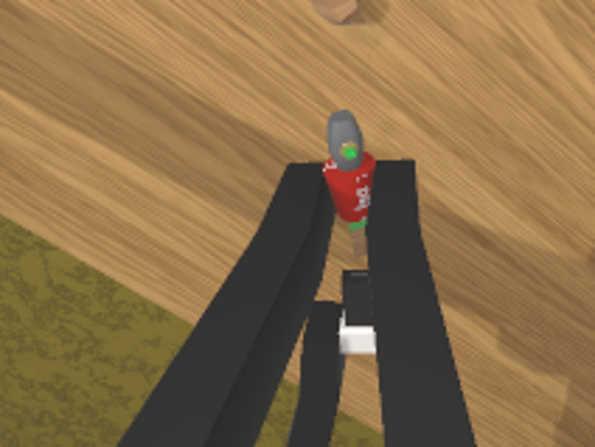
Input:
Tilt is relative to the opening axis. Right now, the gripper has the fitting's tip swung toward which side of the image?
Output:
Right
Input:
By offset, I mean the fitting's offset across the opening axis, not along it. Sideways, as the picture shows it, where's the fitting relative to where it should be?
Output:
Too far right
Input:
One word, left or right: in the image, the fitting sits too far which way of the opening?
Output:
right
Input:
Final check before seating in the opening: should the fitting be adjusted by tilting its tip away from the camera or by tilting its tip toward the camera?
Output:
It should be adjusted by tilting its tip 3° toward the camera.
